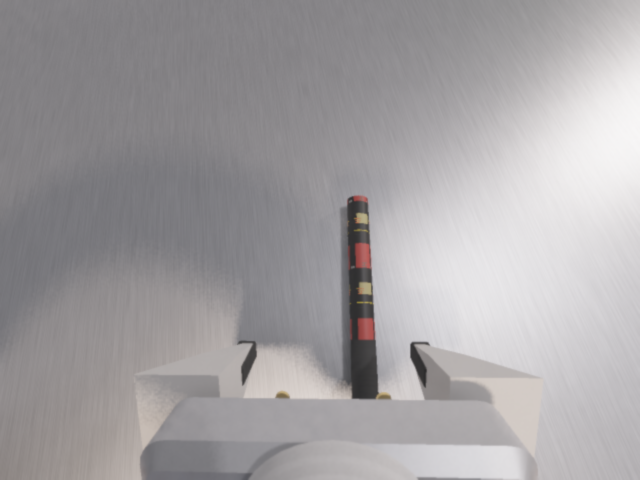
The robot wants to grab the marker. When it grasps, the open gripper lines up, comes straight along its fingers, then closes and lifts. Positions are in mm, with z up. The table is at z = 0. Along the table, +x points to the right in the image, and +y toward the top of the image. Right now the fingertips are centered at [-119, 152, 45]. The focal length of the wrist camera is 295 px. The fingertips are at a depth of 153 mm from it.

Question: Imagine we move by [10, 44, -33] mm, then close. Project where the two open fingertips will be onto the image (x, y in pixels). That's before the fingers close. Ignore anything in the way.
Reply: [287, 280] and [404, 279]

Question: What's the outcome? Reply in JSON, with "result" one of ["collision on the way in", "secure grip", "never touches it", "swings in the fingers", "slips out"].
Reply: {"result": "secure grip"}

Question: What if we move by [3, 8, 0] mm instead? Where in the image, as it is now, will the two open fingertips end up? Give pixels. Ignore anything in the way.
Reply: [263, 332] and [414, 333]

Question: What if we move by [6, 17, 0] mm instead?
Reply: [270, 315] and [417, 315]

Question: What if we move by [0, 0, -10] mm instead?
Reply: [261, 349] and [405, 350]

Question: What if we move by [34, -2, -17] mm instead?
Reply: [322, 352] and [464, 353]

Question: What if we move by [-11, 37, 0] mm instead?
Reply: [242, 279] and [383, 278]

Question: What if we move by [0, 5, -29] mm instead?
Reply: [268, 341] and [397, 342]

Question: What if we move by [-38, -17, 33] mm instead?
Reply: [139, 394] and [337, 397]
